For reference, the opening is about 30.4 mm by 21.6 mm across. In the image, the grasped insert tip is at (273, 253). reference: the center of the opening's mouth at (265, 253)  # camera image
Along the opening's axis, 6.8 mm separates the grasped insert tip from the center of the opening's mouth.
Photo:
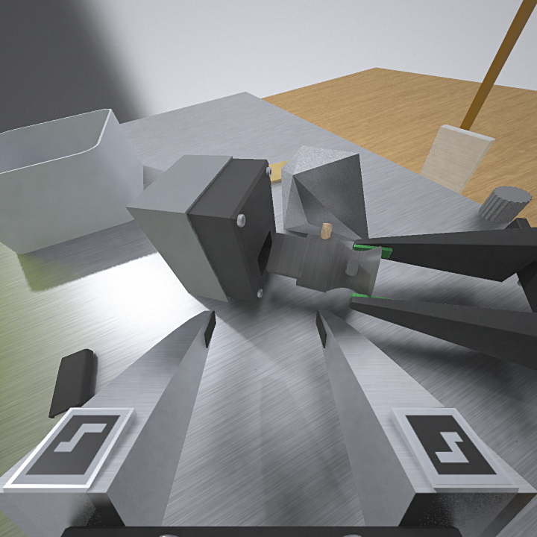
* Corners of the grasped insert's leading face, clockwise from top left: (274, 232), (280, 237), (272, 271), (265, 270)
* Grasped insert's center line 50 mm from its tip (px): (344, 268)
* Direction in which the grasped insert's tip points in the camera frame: [-0.94, -0.22, 0.27]
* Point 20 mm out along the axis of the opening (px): (292, 257)
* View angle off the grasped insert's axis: 75°
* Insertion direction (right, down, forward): [-0.95, -0.16, 0.27]
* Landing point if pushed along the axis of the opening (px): (264, 251)

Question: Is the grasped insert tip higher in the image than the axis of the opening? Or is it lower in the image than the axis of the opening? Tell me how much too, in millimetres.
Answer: Higher, 0.8 mm

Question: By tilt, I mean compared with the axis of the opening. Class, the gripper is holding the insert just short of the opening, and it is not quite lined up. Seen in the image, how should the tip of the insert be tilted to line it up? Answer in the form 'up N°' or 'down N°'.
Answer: down 4°

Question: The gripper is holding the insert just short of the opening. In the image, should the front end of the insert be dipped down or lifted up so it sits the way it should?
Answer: down

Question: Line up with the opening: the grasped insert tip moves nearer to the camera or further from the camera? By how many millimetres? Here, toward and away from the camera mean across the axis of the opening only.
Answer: Hard to tell from this view: probably between 3.0 mm nearer and 8.0 mm further. A closer look or another angle would help.

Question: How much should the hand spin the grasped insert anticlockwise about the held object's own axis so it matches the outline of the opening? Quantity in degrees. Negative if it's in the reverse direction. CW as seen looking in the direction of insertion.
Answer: -36

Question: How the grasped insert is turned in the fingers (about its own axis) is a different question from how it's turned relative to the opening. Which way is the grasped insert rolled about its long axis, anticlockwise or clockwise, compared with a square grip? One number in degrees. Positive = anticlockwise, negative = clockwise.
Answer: 31
